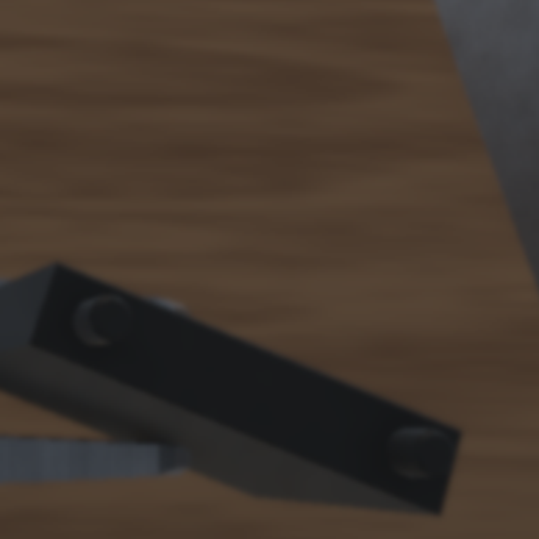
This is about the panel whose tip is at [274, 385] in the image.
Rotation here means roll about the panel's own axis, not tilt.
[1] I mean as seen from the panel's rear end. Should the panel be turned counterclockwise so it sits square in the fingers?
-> No
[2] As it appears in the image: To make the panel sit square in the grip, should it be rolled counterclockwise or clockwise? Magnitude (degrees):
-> Counterclockwise, 19°
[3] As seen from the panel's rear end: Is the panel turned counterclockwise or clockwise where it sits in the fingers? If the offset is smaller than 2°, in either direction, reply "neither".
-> Counterclockwise
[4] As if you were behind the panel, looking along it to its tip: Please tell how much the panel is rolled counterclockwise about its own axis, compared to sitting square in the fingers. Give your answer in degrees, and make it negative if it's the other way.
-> 19
